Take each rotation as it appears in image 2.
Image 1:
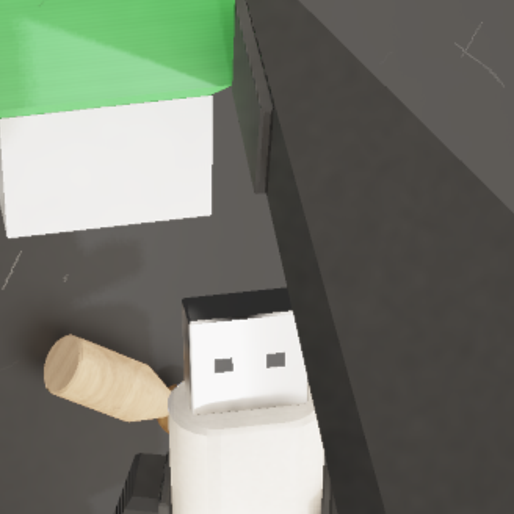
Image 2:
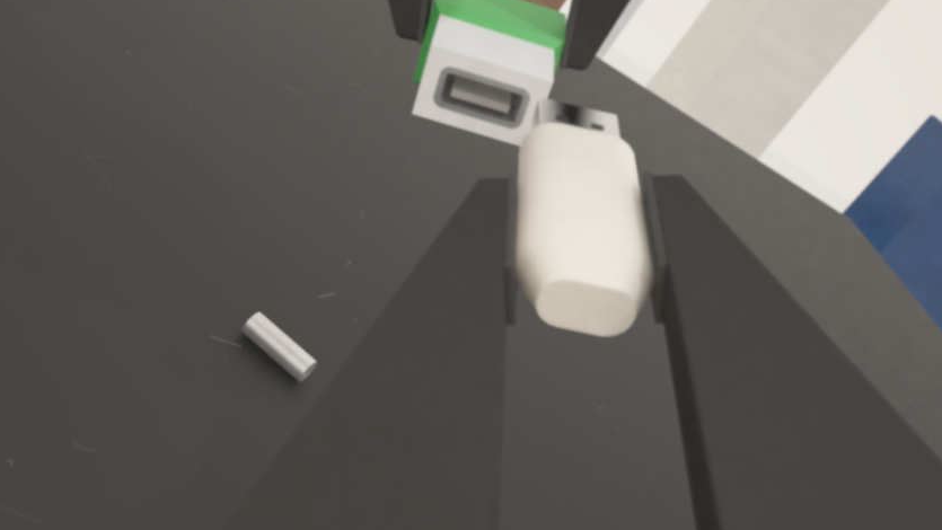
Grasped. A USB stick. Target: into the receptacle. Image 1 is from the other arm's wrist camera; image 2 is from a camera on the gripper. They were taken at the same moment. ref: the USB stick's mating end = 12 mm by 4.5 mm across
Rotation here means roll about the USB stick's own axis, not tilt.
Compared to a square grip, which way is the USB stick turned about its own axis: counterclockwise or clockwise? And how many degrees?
clockwise, 16°
